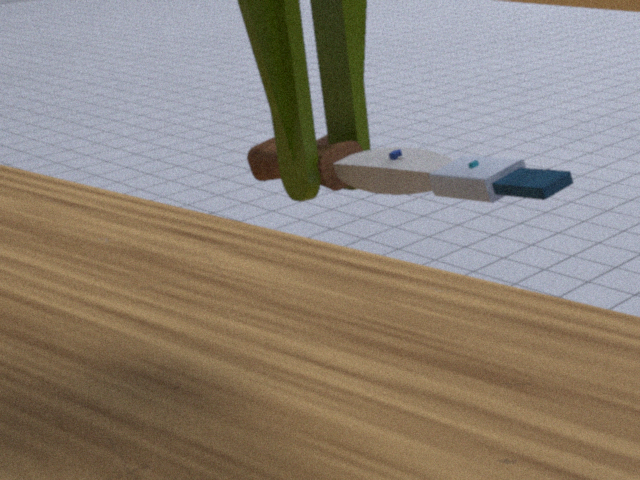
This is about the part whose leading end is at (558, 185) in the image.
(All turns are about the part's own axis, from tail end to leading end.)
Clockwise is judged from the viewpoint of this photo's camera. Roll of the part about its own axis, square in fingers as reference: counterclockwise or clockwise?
Counterclockwise
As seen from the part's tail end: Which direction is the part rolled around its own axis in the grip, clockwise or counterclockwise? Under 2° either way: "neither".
Clockwise
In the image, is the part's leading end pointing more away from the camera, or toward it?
Toward
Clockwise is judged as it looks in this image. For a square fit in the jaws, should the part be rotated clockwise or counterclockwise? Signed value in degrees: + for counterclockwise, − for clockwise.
-13
